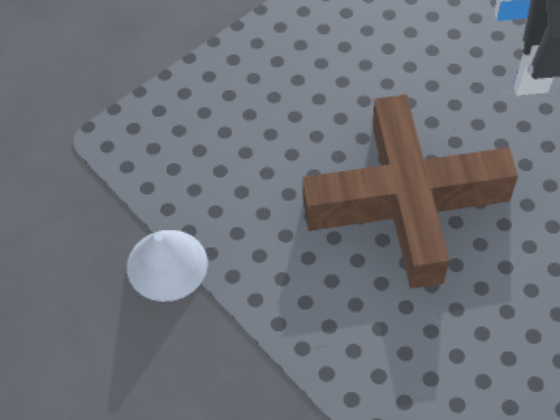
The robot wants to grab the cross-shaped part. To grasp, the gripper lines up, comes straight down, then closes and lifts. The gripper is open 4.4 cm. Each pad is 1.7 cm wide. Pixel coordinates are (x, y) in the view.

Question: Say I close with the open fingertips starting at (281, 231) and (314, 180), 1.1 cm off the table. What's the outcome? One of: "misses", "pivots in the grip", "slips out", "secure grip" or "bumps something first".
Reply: slips out
